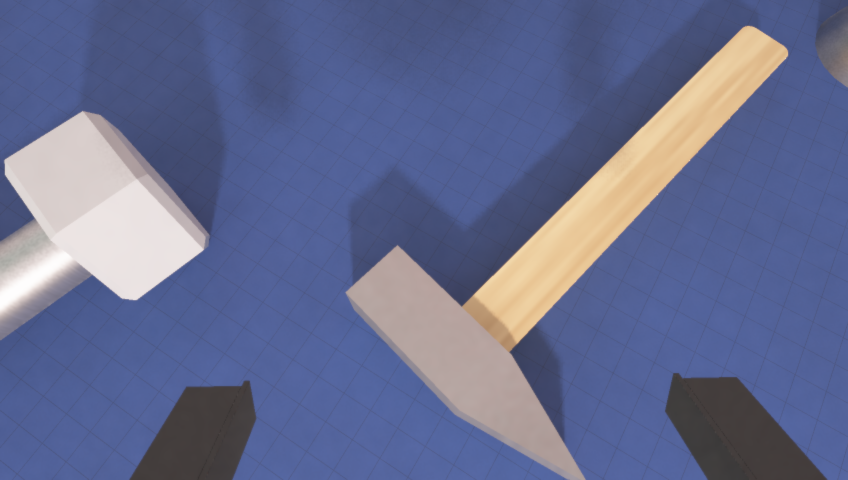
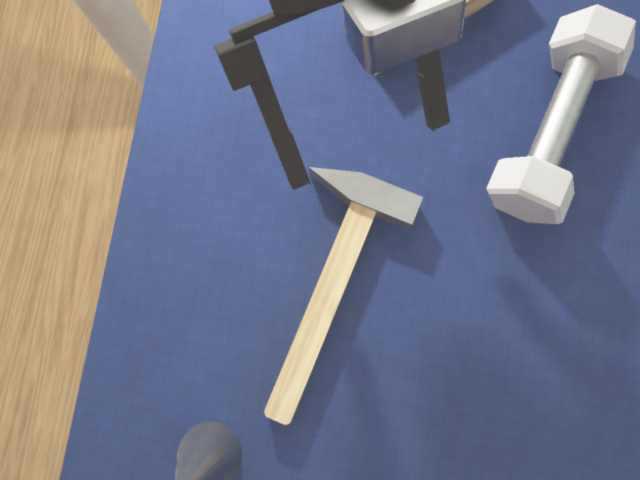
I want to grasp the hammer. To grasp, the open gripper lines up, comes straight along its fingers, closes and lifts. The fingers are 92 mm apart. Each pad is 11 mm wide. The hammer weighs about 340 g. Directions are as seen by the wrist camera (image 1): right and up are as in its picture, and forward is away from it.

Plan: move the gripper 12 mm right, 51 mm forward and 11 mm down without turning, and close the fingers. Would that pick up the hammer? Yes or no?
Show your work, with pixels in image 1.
Open fingertips: [342, 385] and [629, 380]
Their height above the table: 14 mm
Way in: clear.
The fingers overlap it by 18 mm from their tips.
Width at the pads: 33 mm
Once gripped, the pads press on it about 10° from head-on.
Weight: about 340 g
Center of mass: [473, 331]
The pads can hold that.
Answer: Yes
